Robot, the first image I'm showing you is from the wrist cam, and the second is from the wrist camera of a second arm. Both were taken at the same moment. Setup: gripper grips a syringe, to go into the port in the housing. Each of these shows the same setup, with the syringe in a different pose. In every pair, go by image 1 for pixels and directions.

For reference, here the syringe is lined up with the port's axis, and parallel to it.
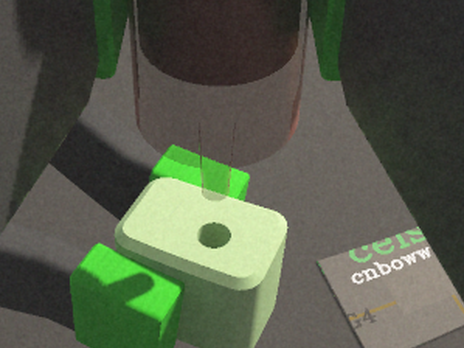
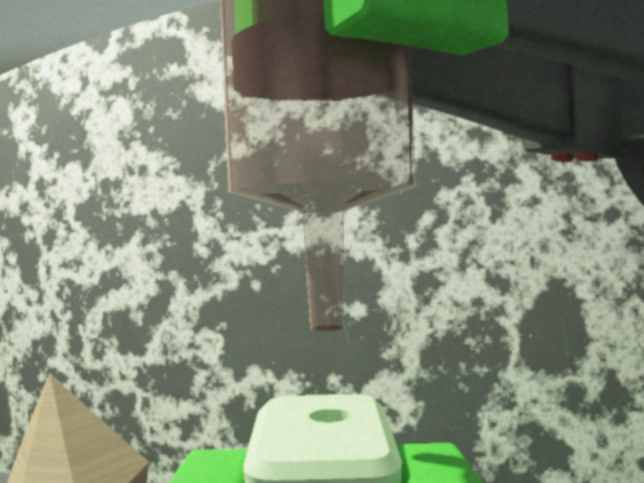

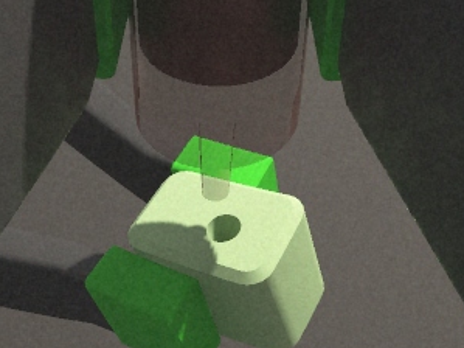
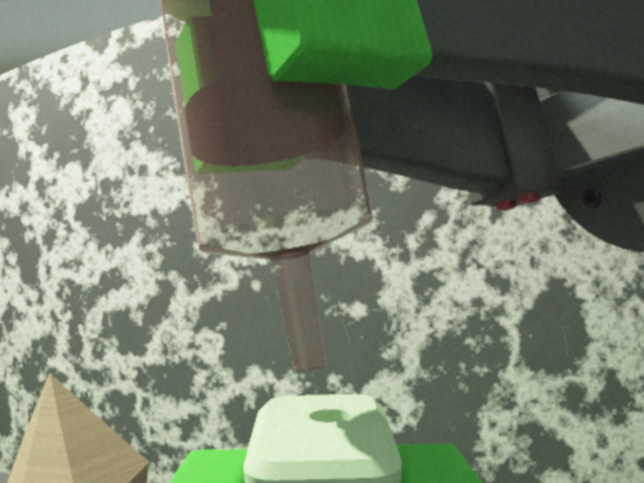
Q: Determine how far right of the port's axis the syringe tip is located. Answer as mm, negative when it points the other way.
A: +1.0

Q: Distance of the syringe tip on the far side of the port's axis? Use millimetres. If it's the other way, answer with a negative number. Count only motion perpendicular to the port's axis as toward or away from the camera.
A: +2.3

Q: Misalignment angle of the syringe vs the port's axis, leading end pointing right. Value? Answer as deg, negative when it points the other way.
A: -14
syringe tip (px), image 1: (215, 191)
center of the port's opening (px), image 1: (223, 228)

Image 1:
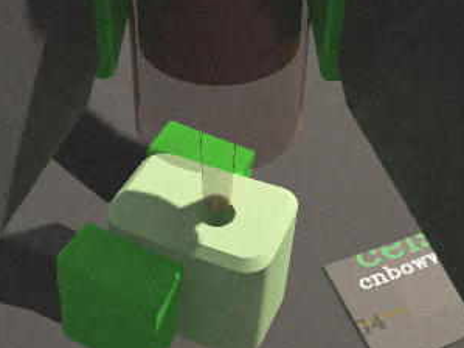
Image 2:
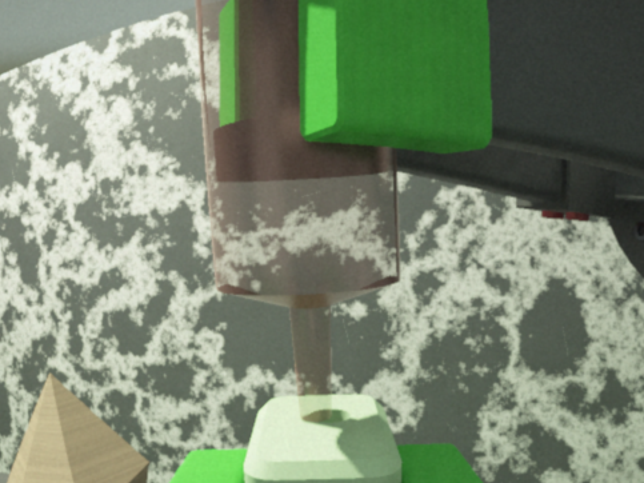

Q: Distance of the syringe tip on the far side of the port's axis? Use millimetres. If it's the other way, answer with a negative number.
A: +2.0

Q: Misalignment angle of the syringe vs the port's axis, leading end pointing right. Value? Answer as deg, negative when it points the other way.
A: 0
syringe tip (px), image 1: (216, 202)
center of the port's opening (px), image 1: (216, 213)

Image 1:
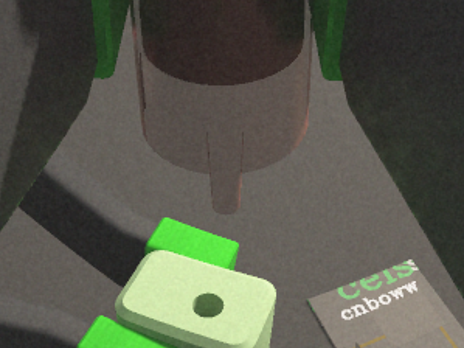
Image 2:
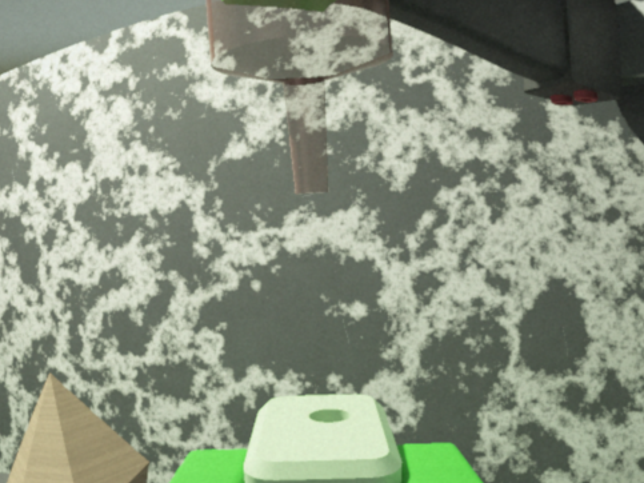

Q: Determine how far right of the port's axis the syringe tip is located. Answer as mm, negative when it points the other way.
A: +2.8

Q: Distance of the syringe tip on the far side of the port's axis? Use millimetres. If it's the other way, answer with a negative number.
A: +0.3

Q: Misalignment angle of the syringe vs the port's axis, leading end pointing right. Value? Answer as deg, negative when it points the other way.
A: +1
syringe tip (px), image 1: (226, 205)
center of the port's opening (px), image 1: (207, 305)
